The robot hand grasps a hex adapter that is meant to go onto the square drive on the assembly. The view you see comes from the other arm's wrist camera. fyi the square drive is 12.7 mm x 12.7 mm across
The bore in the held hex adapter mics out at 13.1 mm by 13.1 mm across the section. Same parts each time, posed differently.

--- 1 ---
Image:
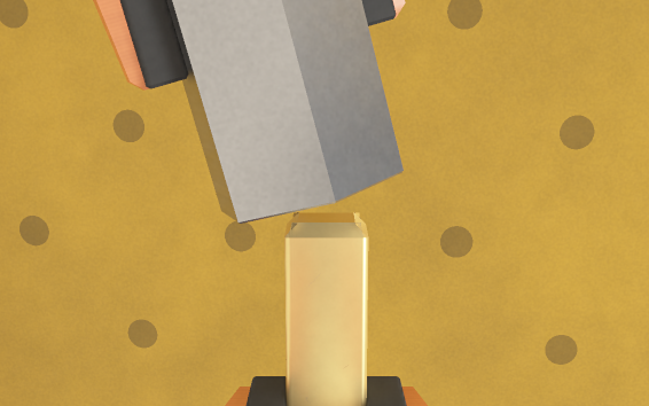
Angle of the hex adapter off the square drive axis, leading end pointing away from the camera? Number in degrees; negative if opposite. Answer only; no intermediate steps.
1
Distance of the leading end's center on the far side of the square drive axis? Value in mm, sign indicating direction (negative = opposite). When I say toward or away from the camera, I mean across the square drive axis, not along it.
-2.0
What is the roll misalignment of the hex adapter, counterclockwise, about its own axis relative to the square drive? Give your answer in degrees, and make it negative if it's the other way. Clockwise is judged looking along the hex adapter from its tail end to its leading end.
15
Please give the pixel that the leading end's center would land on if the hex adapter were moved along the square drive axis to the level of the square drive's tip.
(310, 219)

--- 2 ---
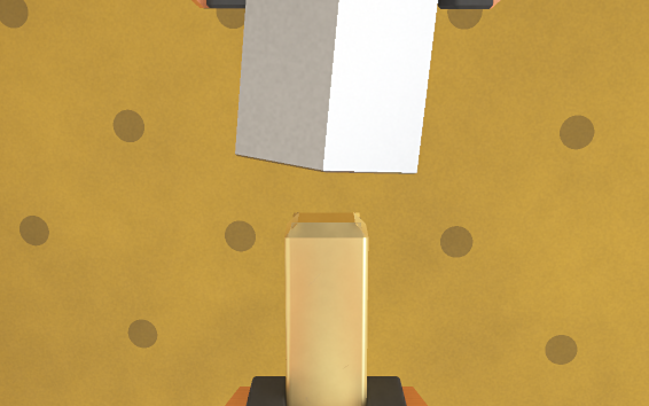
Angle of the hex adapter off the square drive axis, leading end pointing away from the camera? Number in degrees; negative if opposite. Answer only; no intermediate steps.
0
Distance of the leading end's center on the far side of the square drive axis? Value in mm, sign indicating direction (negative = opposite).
-5.0
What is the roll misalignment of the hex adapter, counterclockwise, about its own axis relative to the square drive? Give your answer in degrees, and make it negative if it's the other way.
-3
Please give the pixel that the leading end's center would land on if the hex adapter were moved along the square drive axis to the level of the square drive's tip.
(327, 223)

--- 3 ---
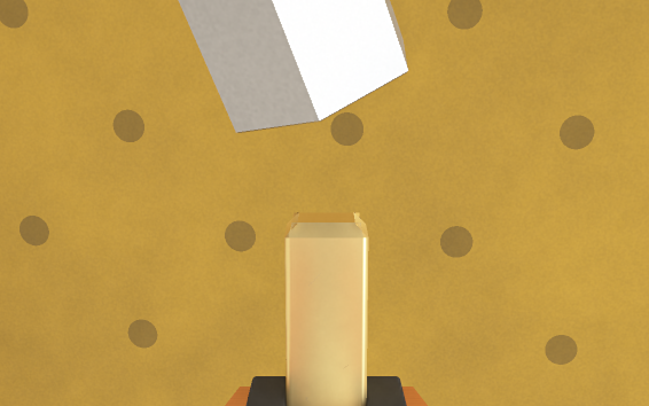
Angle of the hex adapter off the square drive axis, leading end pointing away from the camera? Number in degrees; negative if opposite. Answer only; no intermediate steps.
14
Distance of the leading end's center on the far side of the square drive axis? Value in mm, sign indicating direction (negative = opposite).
-3.9
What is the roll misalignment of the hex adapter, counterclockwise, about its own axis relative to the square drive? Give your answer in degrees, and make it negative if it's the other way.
-4
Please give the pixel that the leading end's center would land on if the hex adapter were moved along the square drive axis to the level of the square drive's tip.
(322, 222)

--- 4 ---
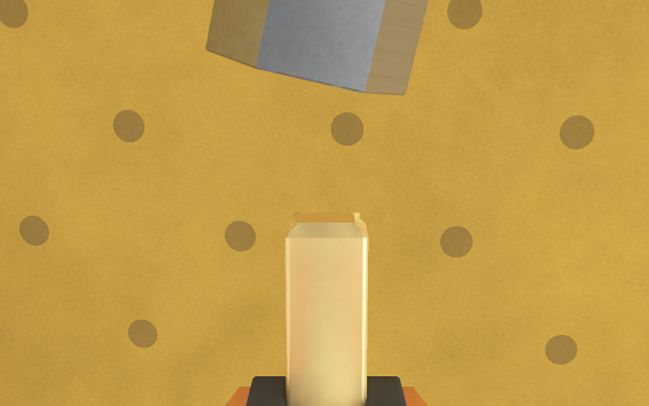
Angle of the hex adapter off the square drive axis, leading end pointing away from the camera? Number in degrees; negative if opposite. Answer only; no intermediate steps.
1
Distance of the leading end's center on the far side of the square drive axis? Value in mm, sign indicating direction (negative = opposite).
-4.3
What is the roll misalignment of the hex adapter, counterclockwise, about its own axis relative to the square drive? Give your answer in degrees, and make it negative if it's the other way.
-27
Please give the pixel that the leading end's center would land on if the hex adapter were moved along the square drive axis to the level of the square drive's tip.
(307, 222)

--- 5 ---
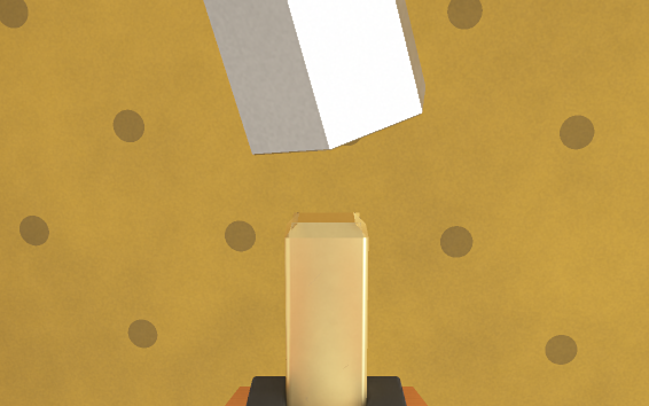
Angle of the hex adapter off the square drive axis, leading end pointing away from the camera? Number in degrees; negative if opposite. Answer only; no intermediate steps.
9
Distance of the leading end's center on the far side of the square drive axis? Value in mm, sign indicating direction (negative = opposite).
0.7
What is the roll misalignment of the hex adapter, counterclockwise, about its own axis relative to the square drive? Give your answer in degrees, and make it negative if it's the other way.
-8
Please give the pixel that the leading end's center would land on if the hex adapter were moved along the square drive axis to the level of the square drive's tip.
(341, 216)

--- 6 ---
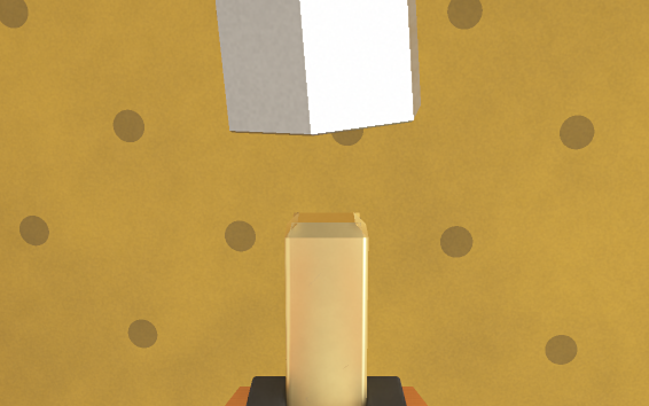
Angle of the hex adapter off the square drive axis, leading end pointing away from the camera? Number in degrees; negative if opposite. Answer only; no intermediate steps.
3
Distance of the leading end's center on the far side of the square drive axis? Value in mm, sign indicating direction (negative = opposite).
-6.9
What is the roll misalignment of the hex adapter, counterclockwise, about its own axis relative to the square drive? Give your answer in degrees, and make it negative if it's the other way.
-9
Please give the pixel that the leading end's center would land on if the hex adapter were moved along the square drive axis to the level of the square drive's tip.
(328, 225)

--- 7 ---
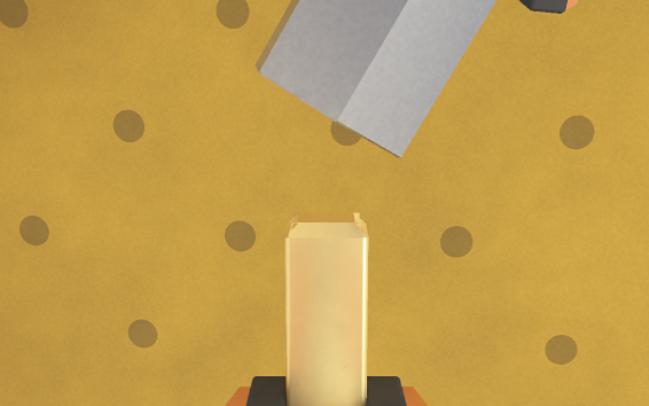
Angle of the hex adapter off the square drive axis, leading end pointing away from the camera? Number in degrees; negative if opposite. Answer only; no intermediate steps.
-2
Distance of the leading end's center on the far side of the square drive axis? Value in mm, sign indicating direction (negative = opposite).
12.1
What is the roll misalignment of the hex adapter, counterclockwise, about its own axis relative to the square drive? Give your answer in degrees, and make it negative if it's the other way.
6
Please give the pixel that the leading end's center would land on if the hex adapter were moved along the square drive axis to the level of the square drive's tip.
(325, 204)
